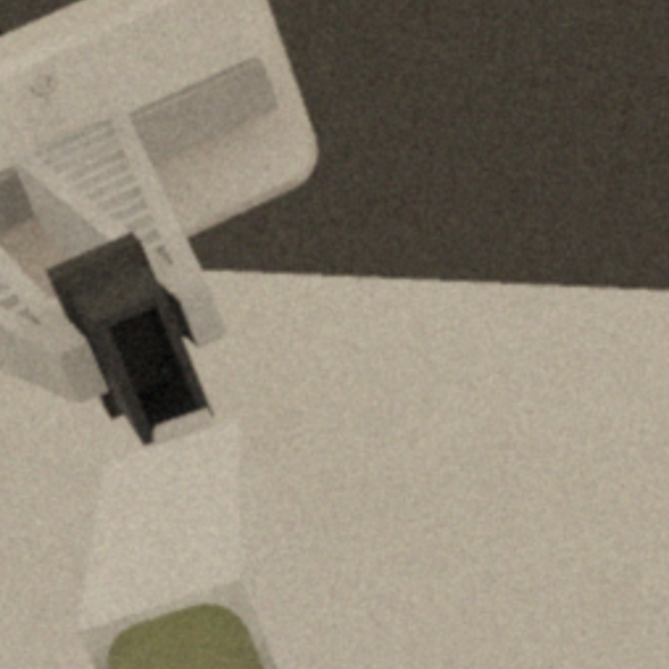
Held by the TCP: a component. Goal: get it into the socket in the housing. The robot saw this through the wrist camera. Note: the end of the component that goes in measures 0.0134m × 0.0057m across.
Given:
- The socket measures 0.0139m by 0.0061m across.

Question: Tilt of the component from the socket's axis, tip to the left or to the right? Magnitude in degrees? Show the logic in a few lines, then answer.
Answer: Tip at (204, 461)
30 mm back along its center line: (201, 588)
If it were straight, that would be at (278, 562)
The difference has a component of 73.8 px to the left
At about 10.91 px/mm, that's 73.8 / 10.91 = 6.8 mm
Its tail end leans asin(6.8 / 30) = 13° that way, so its tip points to the right
Final answer: right, 13 degrees

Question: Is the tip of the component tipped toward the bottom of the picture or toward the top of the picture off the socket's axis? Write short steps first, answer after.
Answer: Tip at (204, 461)
30 mm back along its center line: (201, 588)
If it were straight, that would be at (278, 562)
The difference has a component of 24.0 px toward the bottom of the picture
At about 10.43 px/mm, that's 24.0 / 10.43 = 2.3 mm
Its tail end leans asin(2.3 / 30) = 4° that way, so its tip points toward the top of the picture
Final answer: up

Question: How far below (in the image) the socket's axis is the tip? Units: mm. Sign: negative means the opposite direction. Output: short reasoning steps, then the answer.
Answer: Tip at (204, 461), socket at (154, 369)
Gap along the axis ≈ 27.3 mm
Pushed straight in, it lands at (154, 391)
Its miss has a component of 21.8 px toward the bottom of the picture
Scale that way ≈ 8.28 px/mm
Offset = 21.8 / 8.28 = 2.6 mm
Final answer: +2.6

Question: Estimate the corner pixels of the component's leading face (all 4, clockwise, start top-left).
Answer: (169, 426), (207, 413), (239, 495), (202, 507)

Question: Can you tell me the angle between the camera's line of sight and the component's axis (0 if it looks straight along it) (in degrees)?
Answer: 22 degrees

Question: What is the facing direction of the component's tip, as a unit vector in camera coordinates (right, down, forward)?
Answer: [0.04, -0.42, 0.90]
